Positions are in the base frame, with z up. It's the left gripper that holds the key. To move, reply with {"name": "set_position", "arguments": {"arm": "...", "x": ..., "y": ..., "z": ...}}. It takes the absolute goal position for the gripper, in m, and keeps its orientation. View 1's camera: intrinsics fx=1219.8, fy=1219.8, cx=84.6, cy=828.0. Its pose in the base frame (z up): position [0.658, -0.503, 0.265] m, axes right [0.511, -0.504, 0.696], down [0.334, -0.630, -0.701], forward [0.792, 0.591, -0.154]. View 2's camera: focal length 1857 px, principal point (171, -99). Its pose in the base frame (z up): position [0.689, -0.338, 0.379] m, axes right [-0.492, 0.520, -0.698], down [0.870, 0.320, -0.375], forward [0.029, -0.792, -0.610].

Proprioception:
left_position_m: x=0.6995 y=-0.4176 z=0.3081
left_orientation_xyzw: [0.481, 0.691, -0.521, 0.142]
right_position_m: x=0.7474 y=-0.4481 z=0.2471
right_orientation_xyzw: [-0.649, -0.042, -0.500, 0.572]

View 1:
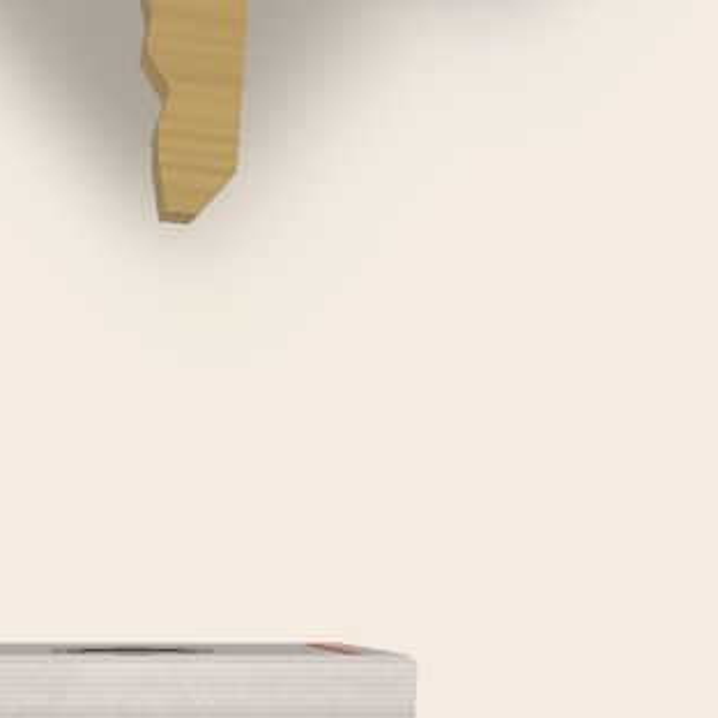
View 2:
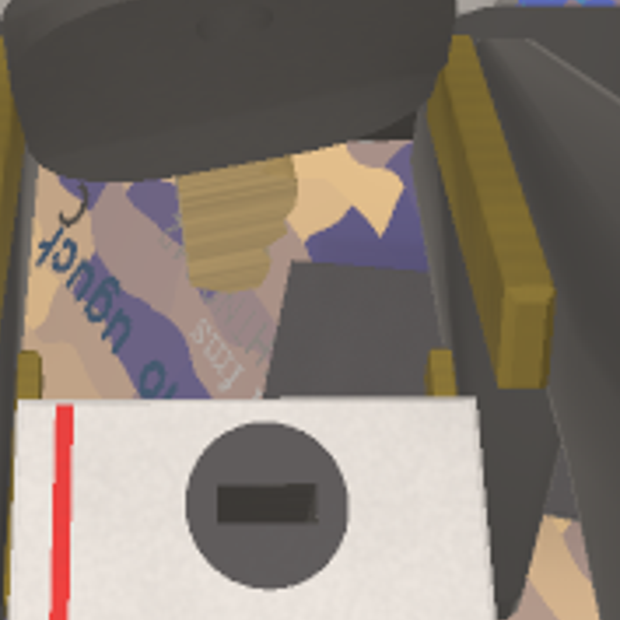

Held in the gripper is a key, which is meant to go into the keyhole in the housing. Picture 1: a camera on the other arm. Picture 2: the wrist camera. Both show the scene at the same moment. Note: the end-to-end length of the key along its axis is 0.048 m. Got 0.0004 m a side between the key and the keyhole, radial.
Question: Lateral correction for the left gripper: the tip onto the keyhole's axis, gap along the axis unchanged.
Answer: {"name": "set_position", "arguments": {"arm": "left", "x": 0.7045, "y": -0.4101, "z": 0.3060}}
